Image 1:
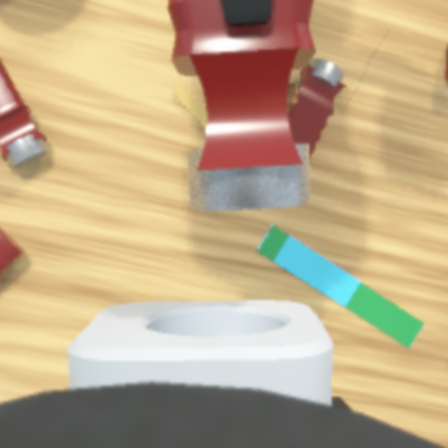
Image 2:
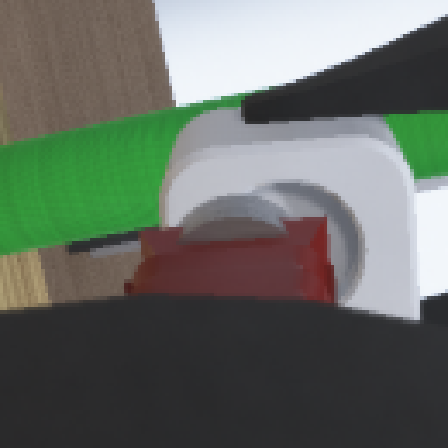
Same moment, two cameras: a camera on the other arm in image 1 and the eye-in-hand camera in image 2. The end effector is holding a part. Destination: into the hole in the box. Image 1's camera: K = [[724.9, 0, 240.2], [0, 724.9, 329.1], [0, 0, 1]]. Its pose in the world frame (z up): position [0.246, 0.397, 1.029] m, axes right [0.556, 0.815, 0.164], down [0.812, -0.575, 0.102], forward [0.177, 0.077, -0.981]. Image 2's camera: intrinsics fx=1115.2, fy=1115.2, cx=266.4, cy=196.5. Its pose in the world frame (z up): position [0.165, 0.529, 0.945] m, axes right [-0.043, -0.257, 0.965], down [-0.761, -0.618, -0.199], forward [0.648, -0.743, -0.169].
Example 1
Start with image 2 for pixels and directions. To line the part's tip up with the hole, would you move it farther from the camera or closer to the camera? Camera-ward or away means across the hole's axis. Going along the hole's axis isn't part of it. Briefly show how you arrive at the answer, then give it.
Image 2: leading end at [239, 261], hole at [286, 255]
Image 1: leading end at [250, 206], hole at [215, 320]
Let g be the gap along the axis, d the offset away from image 2's camera, and s the offset to the right in image 2
s ≈ -6.4 mm
In image 2 it looks 0.4 mm out along the axis: 0.33 g + 0.94 d + 0.06 s = 0.4
In image 1 it looks 17.6 mm out along the axis: 0.98 g + 0.02 d - 0.2 s = 17.6
Solving: g = 16.8 mm, d = -5.0 mm
=> Farther
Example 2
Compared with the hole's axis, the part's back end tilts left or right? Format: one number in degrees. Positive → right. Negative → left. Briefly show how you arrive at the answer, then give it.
Leading end at [239, 261]
10 mm back along its center line: [237, 293]
If it were straight, that would be at [237, 289]
The difference has a component of 0.4 px left
At about 8.32 px/mm, that's 0.4 / 8.32 = 0.0 mm
Its back end leans asin(0.0 / 10) = 0° that way
=> 0
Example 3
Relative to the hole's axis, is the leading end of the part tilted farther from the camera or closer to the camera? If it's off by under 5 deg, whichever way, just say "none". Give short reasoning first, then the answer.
Leading end at [239, 261]
10 mm back along its center line: [237, 293]
If it were straight, that would be at [237, 289]
The difference has a component of 3.8 px farther from the camera
At about 7.79 px/mm, that's 3.8 / 7.79 = 0.5 mm
Its back end leans asin(0.5 / 10) = 3° that way, so its leading end points closer to the camera
=> none
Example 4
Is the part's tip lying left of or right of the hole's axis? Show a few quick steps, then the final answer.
Leading end at [239, 261], hole at [286, 255]
Gap along the axis ≈ 16.8 mm
Pushed straight in, it lands at [241, 221]
Its miss has a component of 44.7 px left
Scale that way ≈ 6.95 px/mm
Offset = 44.7 / 6.95 = 6.4 mm
=> Left
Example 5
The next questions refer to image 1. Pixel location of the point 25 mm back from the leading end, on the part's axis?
[241, 38]
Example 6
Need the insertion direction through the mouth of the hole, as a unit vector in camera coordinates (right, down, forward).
[0.01, 0.98, 0.22]
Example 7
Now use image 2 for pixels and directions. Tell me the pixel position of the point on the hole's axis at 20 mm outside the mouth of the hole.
[289, 307]
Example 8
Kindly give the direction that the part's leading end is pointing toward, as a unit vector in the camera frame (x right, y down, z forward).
[0.00, -0.33, 0.94]
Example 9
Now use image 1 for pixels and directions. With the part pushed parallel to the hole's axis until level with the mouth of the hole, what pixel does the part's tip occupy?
[251, 312]
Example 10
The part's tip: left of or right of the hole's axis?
Right
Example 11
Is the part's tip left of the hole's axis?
No
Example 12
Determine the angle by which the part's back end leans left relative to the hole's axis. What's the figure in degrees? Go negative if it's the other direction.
3
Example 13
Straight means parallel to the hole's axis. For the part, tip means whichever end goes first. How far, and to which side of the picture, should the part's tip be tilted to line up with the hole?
3° to the left
